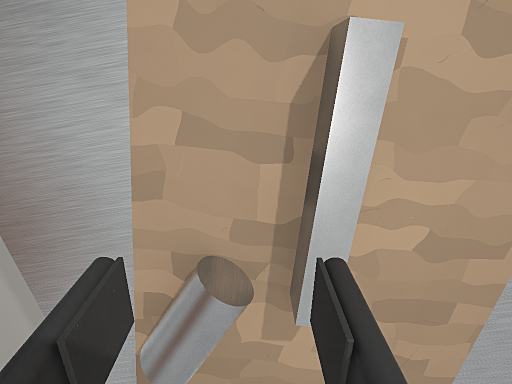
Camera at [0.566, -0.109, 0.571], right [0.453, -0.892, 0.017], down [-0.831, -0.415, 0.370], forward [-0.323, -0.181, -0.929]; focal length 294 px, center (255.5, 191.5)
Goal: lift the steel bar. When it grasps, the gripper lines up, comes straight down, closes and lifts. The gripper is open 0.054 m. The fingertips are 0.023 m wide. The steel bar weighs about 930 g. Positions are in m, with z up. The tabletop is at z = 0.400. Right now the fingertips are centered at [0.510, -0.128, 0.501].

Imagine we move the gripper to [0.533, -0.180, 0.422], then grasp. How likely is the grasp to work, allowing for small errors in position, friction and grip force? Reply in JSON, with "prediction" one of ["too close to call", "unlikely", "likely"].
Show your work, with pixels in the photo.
Open fingertips: [290, 196] and [387, 196]
Their height above the table: 0.022 m
Way in: clear.
The fingers overlap it by 0.008 m from their tips.
Width at the pads: 0.024 m
Once gripped, the pads press on it head-on.
Weight: about 930 g
Center of mass: [331, 193], 0.001 m horizontally from the middle of where it's gripped
The pads can hold that.
Answer: {"prediction": "likely"}
